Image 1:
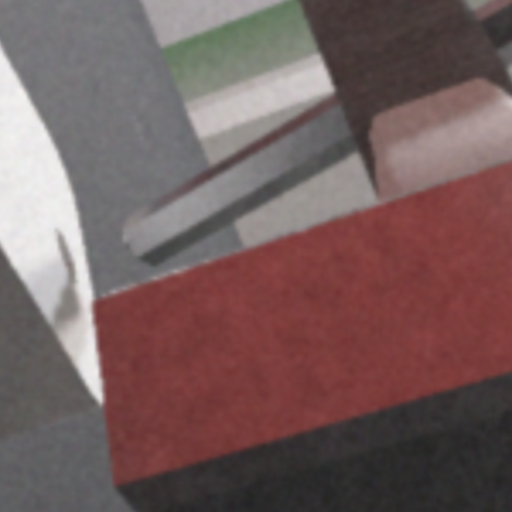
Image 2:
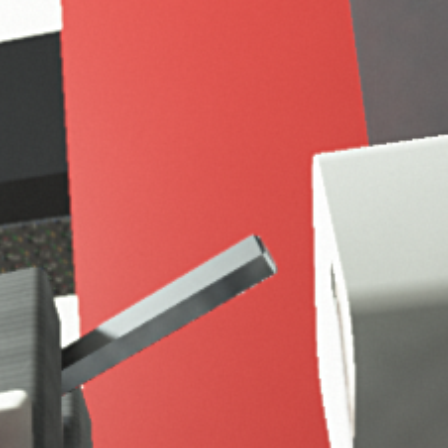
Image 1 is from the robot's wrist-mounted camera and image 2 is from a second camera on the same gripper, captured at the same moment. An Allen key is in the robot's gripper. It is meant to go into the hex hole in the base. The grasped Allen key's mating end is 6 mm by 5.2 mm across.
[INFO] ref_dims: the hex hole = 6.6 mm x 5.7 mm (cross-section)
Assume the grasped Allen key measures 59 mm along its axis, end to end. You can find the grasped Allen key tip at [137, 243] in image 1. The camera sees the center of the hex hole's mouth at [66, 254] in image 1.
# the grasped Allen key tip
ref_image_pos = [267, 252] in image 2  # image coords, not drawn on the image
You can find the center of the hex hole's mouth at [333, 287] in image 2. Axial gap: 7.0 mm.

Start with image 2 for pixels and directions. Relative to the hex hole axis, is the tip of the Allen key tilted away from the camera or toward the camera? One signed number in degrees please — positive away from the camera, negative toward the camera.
-7

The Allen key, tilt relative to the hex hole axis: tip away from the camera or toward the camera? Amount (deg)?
7° toward

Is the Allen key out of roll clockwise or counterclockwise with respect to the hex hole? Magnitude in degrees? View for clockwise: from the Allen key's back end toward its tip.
20° clockwise

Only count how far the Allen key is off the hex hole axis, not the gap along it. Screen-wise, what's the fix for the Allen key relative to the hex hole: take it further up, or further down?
Take it further down on the screen.

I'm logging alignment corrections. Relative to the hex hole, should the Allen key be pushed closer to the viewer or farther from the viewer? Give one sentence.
It should be pushed farther from the viewer.

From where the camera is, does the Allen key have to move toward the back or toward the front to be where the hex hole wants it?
back

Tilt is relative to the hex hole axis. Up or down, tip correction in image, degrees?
Down 23°

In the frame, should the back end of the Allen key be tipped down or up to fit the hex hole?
up
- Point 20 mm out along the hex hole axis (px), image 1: [244, 191]
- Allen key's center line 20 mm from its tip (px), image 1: [285, 157]
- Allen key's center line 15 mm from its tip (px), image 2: [156, 317]
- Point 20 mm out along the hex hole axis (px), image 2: [161, 308]
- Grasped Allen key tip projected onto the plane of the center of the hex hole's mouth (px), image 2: [330, 244]
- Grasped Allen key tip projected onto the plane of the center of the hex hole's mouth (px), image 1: [78, 264]

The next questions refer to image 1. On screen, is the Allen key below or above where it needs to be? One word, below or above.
below

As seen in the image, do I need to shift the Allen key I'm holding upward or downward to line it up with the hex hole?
upward
